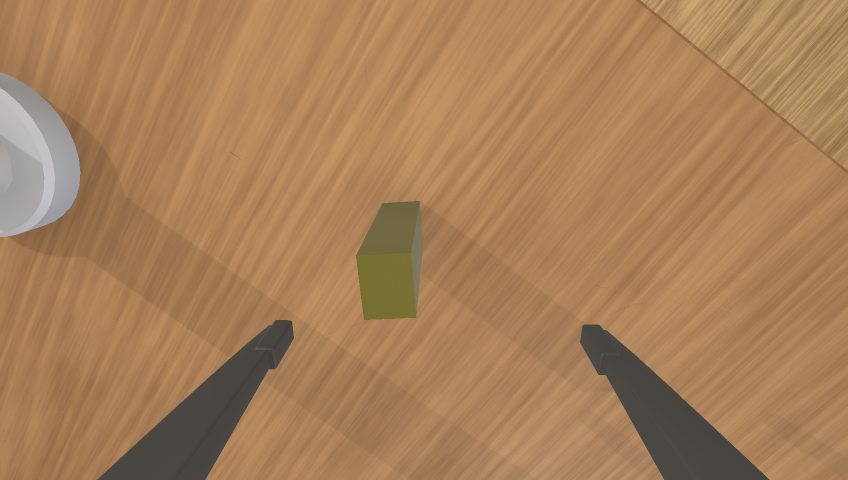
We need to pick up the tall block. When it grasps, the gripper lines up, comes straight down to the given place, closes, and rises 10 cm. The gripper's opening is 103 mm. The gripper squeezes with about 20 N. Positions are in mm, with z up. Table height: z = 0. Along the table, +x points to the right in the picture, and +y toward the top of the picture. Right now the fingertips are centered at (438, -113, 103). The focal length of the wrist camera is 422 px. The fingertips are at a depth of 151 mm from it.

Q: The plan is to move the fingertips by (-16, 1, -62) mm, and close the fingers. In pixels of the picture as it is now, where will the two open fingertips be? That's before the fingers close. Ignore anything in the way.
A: (301, 262) and (507, 264)

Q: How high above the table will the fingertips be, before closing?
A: 41 mm

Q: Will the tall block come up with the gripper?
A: Yes.
